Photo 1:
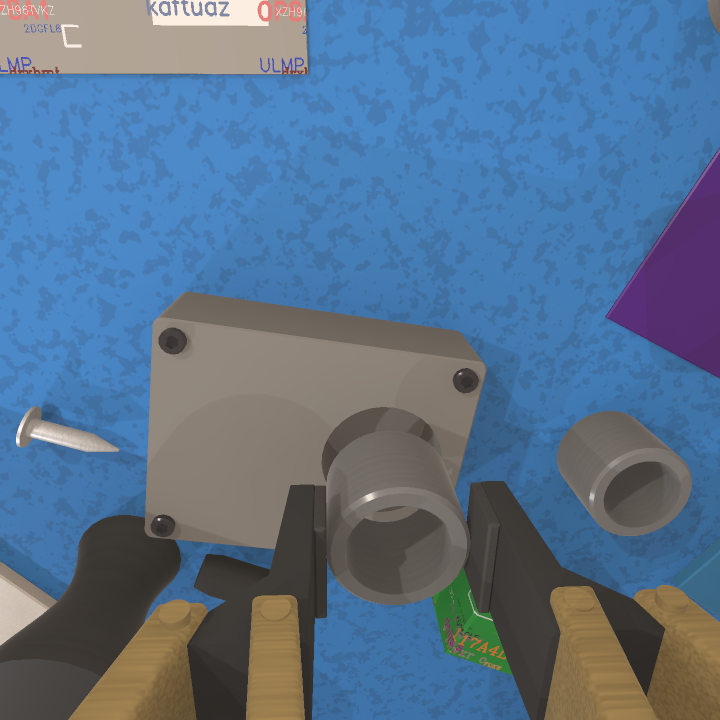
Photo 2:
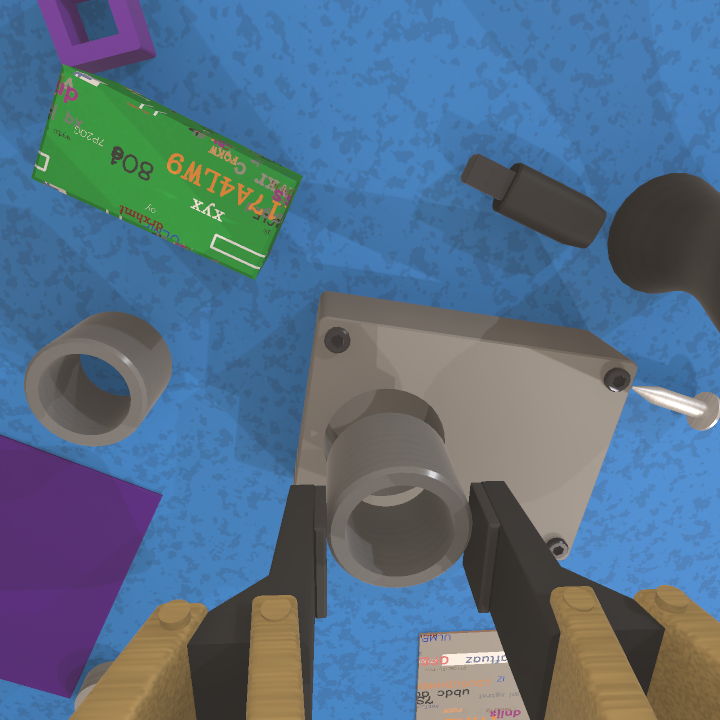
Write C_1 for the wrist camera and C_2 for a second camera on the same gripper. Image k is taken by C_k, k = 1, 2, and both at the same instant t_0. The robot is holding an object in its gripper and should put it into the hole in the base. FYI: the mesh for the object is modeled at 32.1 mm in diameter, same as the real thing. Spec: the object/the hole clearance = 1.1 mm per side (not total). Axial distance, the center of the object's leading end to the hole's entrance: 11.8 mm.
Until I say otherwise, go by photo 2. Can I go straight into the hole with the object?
Yes. It's lined up and straight, so slide it straight in.
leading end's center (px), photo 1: (387, 484)
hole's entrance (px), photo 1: (381, 461)
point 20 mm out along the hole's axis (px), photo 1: (389, 503)
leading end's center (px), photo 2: (387, 467)
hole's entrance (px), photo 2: (384, 444)
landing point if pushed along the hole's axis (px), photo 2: (383, 445)
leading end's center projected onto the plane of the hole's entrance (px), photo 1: (382, 460)
